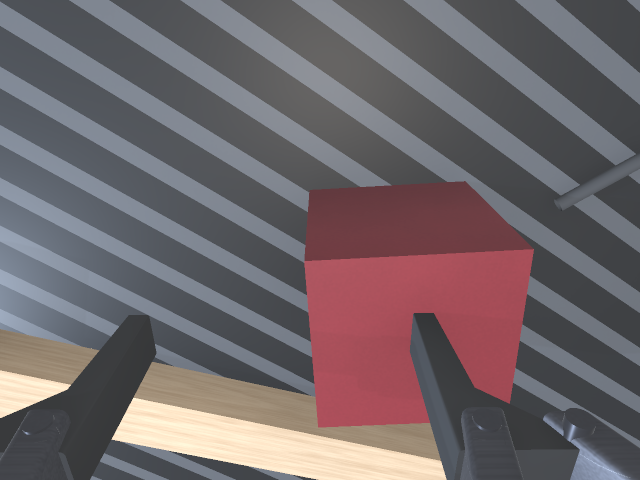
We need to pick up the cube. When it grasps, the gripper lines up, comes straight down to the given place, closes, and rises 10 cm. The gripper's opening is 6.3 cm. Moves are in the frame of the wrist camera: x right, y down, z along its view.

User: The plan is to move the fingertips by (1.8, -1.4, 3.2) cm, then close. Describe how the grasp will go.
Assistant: A finger hits the cube on the way in.
